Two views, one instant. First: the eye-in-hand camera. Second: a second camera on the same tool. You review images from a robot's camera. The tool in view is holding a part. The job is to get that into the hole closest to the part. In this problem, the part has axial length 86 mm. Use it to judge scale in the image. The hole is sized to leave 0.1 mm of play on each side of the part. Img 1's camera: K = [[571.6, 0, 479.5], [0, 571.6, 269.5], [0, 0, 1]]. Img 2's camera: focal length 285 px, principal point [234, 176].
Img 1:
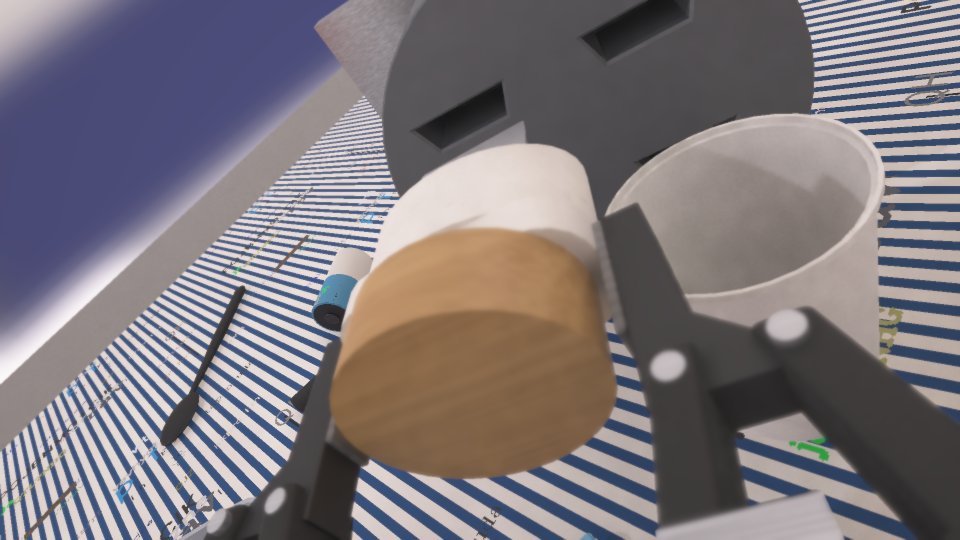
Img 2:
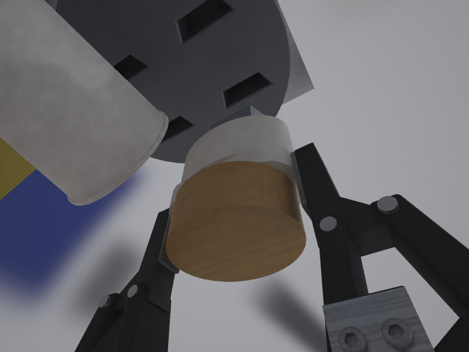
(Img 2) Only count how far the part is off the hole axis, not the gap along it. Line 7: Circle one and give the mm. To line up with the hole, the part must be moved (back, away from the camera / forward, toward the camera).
Forward, toward the camera, 3 mm
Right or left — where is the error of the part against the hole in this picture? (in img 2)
Left
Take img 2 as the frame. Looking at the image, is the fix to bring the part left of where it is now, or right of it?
The fix is to bring it right.
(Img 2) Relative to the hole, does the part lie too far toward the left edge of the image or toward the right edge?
It lies too far toward the left edge.
